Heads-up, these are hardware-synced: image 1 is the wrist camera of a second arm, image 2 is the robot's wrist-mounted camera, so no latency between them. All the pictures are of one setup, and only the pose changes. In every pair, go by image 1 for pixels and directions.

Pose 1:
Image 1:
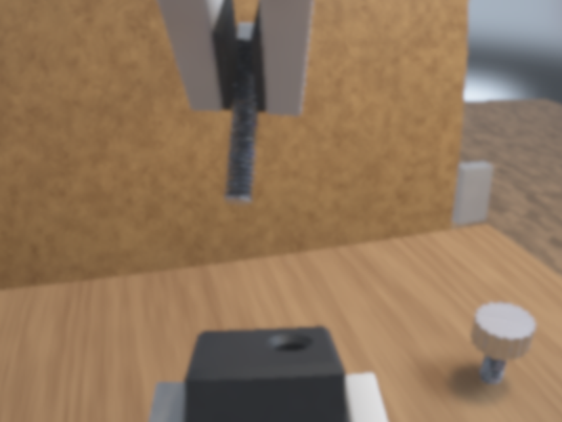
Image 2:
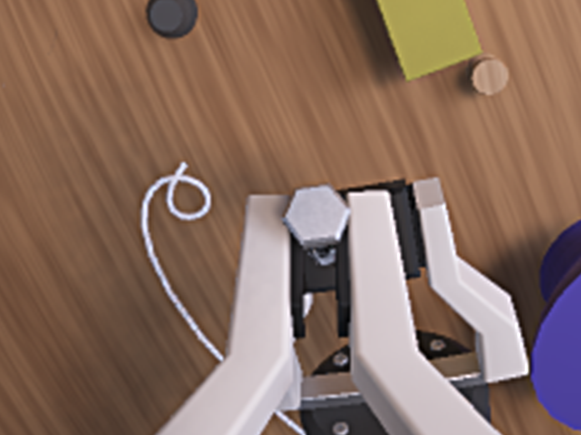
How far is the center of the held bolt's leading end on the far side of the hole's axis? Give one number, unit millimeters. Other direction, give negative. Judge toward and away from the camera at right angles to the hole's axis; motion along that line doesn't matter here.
2.4
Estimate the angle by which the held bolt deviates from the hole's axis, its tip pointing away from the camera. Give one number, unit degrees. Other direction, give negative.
-18.5
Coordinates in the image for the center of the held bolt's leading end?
(237, 202)

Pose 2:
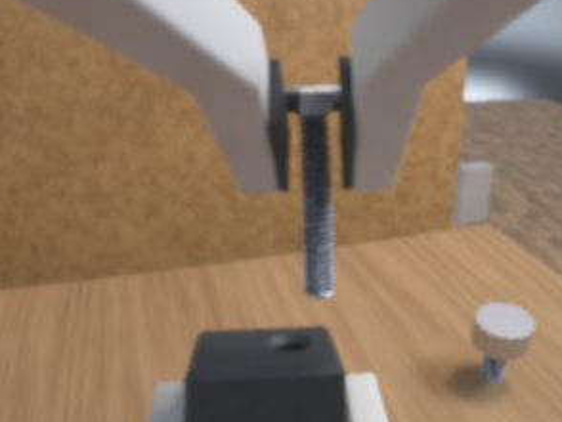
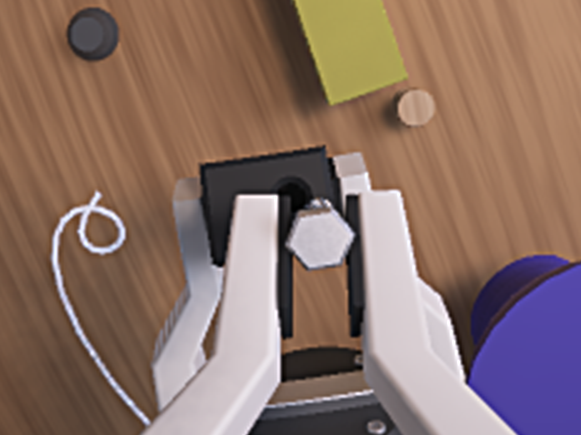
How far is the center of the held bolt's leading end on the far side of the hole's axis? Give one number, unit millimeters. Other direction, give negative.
-4.1
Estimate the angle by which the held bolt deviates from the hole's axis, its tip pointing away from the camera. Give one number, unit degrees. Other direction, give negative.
7.5
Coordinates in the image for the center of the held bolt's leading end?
(319, 292)

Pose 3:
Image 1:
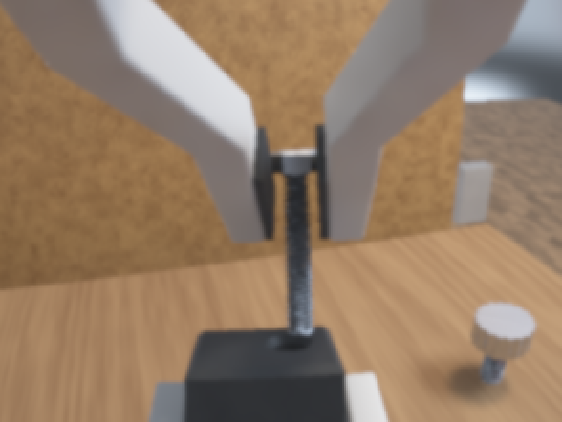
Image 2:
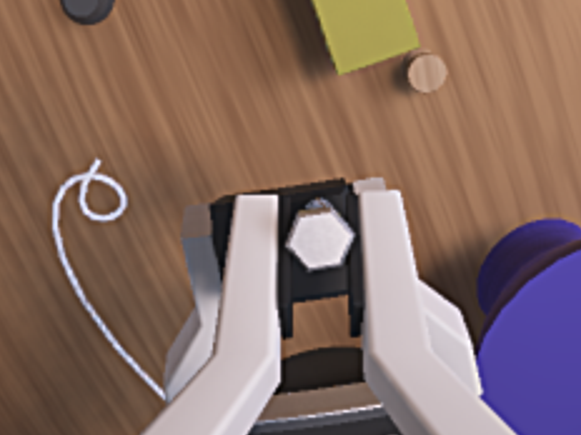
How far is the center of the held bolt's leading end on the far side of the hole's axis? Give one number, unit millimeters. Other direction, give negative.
6.3
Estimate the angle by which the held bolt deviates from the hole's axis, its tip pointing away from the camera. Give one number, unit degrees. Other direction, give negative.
0.0
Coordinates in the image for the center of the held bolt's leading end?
(300, 331)
